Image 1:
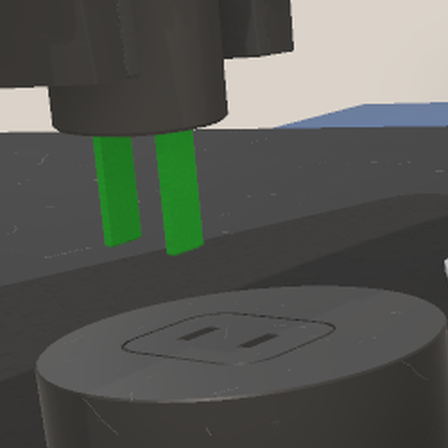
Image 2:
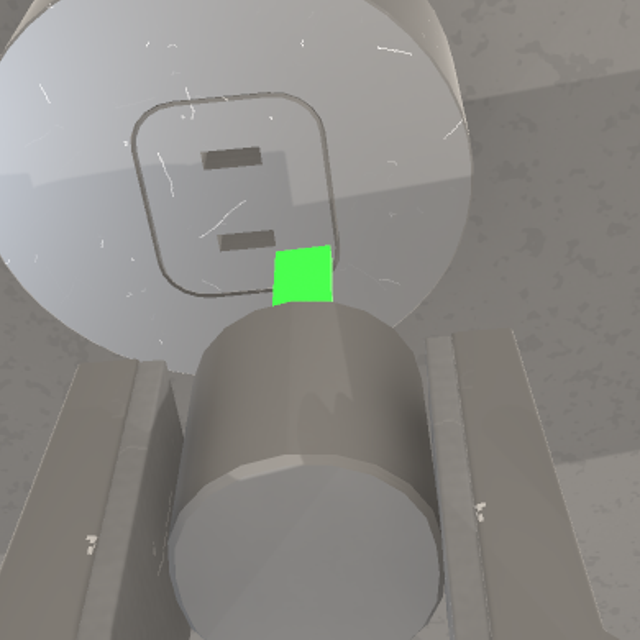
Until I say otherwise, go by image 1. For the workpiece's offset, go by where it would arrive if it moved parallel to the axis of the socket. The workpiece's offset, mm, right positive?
-9.4 mm

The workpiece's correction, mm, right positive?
9.4 mm

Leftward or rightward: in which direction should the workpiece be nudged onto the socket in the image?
Rightward

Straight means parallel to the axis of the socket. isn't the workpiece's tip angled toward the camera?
no

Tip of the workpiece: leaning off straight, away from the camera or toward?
Away

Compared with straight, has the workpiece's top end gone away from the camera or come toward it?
Toward

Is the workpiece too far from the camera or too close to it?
Too close to the camera, by 3.4 mm.

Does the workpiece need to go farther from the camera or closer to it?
Farther from the camera, by 3.4 mm.

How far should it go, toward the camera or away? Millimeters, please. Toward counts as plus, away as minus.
-3.4 mm
